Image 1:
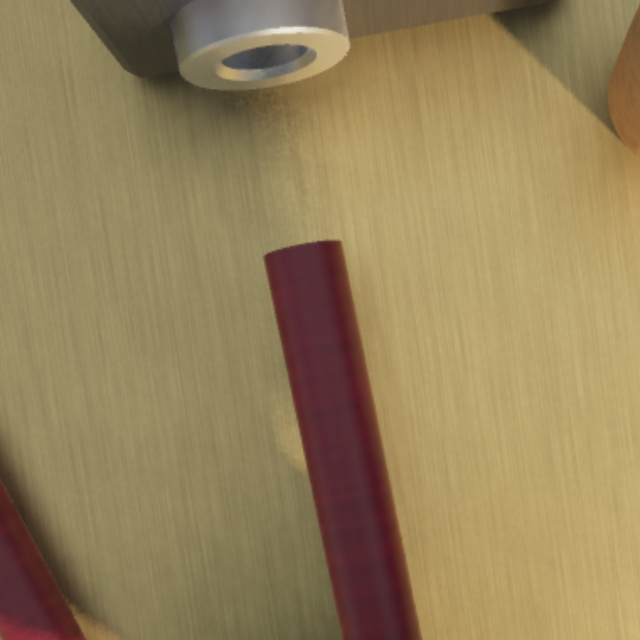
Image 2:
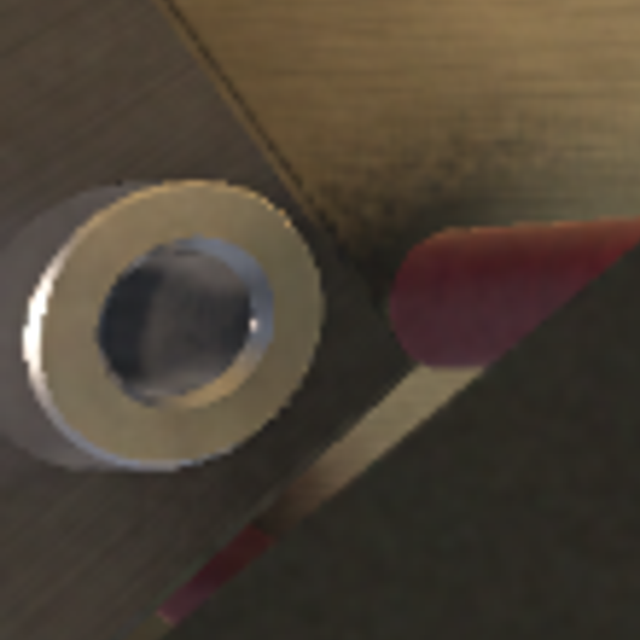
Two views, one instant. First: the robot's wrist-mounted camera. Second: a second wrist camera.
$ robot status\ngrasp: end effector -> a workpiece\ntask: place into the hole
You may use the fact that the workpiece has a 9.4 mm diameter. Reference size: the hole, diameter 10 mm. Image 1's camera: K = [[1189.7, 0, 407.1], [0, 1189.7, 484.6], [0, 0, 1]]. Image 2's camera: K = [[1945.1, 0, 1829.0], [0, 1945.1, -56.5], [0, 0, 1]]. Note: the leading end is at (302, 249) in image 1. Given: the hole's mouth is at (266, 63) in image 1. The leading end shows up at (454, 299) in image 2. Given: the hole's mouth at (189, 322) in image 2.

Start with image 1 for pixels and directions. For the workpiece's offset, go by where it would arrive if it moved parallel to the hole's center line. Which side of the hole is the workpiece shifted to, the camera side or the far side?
The far side, 1 mm.
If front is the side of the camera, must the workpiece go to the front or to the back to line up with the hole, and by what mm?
To the front, 1 mm.
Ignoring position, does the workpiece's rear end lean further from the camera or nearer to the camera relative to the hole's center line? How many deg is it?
Further, 1.0 deg
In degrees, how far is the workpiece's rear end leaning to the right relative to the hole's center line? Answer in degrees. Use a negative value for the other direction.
1.0
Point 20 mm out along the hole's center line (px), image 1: (298, 237)
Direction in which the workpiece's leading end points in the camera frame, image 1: [-0.20, -0.98, -0.07]
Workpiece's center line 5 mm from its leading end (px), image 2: (516, 295)
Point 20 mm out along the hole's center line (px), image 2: (425, 315)
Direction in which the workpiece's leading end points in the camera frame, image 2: [-0.97, 0.09, 0.21]
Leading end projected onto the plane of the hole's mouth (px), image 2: (206, 307)
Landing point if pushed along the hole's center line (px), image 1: (268, 66)
